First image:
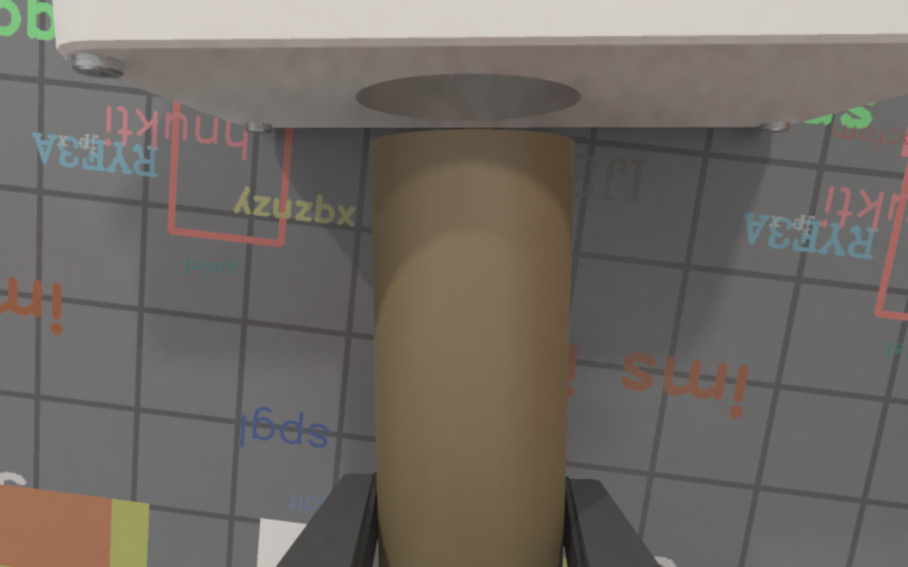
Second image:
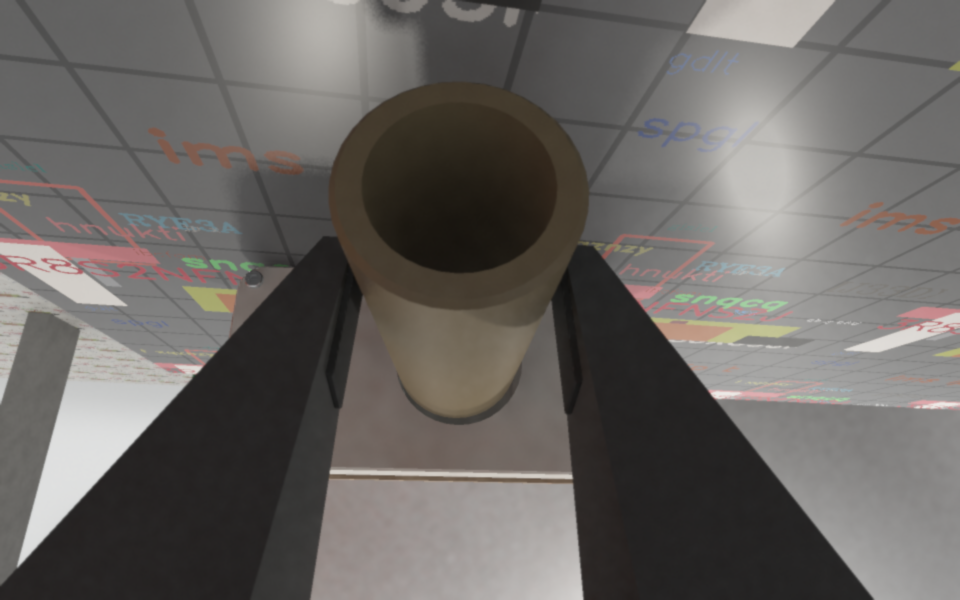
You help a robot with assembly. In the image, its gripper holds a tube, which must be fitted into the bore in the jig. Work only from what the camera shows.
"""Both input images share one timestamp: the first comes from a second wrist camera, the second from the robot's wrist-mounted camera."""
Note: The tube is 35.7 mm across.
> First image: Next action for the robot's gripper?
It's lined up and straight, so guide it straight in.
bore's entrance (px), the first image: (467, 101)
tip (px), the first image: (471, 144)
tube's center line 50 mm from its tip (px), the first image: (470, 414)
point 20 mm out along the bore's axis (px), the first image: (466, 215)
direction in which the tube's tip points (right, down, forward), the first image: [0.00, -0.99, -0.13]
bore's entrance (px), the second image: (459, 360)
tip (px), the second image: (457, 357)
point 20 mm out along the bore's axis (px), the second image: (460, 344)
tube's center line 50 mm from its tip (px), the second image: (457, 302)
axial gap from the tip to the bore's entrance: 0.0075 m
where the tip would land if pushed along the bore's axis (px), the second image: (456, 363)
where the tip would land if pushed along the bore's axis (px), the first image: (472, 100)

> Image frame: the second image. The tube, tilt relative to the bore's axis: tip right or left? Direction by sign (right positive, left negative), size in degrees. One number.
0
